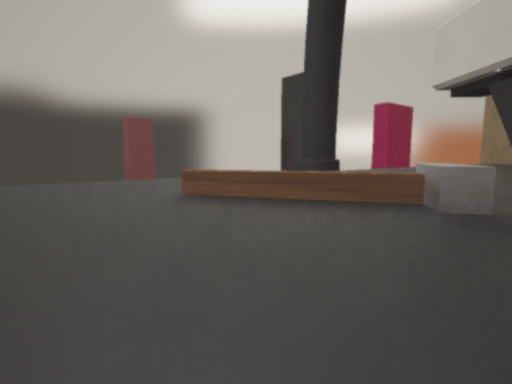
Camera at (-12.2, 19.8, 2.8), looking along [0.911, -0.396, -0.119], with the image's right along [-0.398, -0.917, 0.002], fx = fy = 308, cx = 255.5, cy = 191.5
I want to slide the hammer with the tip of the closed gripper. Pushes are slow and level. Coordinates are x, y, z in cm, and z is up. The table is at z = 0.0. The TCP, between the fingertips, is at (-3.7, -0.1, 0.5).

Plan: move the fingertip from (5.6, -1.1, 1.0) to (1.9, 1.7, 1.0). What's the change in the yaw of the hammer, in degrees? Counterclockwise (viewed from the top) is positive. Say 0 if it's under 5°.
-11
